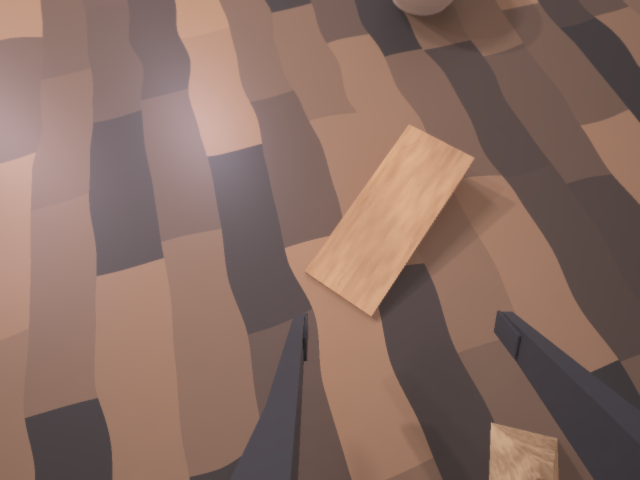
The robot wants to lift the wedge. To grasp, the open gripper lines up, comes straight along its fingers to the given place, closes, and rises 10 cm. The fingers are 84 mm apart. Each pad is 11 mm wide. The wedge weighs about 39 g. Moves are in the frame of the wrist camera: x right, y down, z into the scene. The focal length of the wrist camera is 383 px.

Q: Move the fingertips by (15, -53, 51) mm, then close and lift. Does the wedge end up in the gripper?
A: No

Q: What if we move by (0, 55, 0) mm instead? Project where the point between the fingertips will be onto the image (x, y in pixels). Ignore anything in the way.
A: (401, 445)

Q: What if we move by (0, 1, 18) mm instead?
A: (393, 315)
